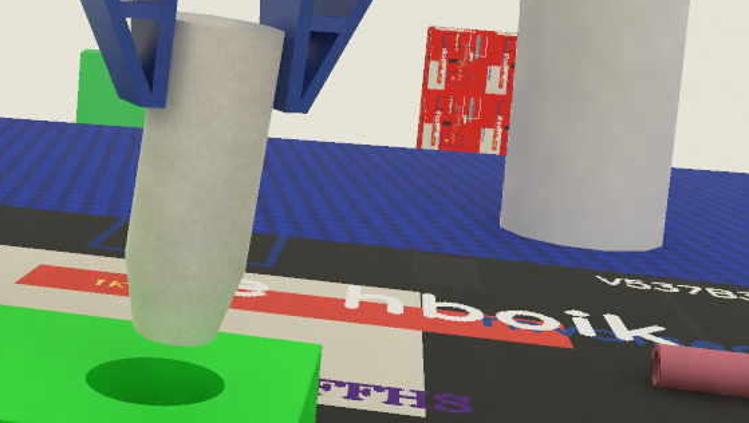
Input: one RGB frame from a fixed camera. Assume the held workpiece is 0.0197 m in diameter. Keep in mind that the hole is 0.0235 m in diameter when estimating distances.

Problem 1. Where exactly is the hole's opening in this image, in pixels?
(155, 380)
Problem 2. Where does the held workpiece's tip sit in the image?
(174, 329)
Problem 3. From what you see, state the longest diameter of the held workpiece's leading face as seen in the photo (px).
83
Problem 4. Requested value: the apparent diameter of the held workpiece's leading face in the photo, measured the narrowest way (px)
30
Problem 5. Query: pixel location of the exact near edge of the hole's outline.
(153, 405)
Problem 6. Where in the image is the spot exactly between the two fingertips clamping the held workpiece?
(213, 105)
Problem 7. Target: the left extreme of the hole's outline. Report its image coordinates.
(85, 376)
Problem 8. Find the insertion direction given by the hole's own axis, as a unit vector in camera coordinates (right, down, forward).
[-0.09, 0.99, 0.10]
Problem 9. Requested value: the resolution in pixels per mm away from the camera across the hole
2.0
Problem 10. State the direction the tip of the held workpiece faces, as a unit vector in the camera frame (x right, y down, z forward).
[-0.16, 0.97, 0.16]
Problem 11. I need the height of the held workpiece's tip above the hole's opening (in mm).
10.1
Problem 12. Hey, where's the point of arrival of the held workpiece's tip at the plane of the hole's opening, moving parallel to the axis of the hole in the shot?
(169, 389)
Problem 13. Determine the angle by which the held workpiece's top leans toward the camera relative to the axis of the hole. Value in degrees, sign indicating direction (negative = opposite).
3.7
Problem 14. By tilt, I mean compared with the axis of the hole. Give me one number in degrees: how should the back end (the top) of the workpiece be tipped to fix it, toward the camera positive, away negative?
-3.7°
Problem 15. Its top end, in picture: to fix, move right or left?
left
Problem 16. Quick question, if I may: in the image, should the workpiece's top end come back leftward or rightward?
It should come back 4.3° leftward.
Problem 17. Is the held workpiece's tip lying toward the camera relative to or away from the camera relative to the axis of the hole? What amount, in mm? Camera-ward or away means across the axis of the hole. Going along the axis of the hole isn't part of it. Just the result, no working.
3.8 mm toward
